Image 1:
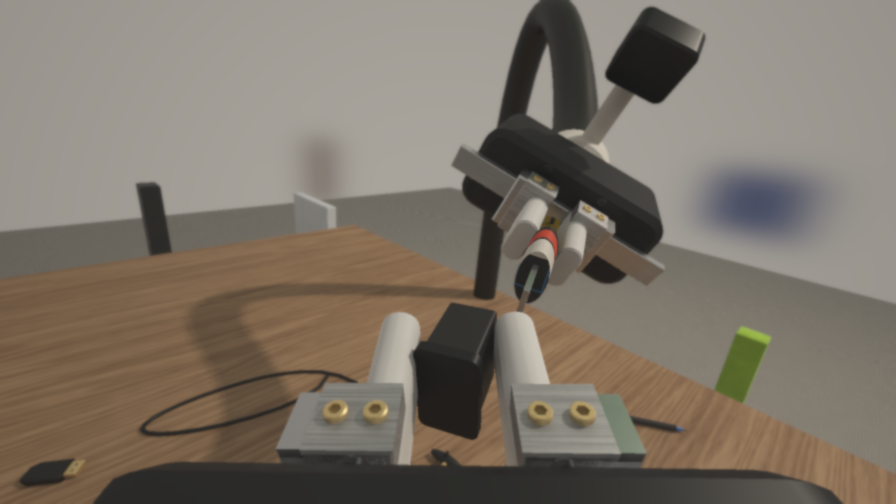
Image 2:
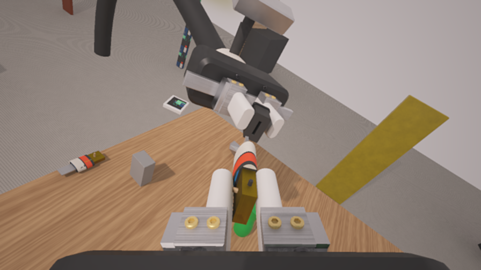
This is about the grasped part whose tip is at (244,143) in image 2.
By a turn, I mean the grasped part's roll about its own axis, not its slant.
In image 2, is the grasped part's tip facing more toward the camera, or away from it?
Away
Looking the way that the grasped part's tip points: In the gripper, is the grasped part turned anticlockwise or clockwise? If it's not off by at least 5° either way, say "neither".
Clockwise
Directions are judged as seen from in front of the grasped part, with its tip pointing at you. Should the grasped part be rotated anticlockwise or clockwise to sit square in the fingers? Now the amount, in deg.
16° clockwise
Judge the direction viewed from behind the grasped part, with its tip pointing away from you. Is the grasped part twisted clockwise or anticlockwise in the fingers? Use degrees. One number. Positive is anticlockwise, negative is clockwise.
-16
